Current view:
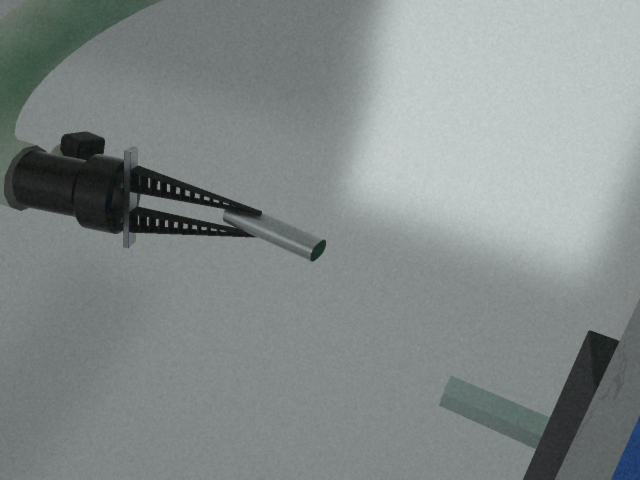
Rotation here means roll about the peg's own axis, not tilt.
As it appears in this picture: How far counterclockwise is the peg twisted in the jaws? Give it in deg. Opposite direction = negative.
10
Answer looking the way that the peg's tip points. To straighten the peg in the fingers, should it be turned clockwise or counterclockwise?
counterclockwise
